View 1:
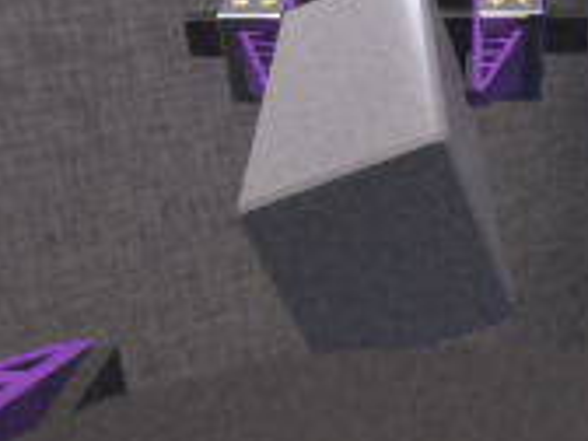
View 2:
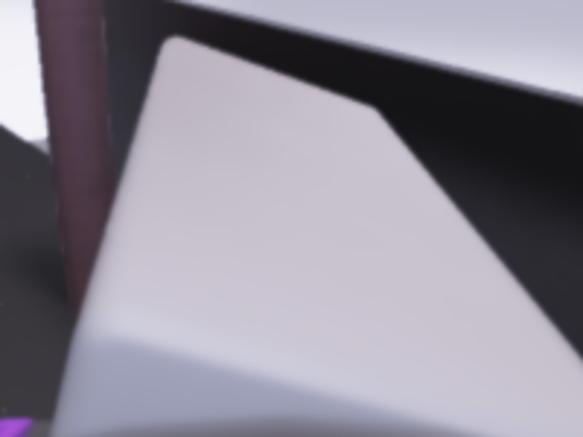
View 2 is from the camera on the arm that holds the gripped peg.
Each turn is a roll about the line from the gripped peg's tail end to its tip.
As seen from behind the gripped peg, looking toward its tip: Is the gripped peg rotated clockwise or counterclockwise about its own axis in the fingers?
Clockwise
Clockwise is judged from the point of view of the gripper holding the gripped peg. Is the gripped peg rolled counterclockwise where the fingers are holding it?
No
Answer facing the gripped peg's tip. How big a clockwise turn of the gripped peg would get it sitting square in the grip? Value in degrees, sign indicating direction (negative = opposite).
19
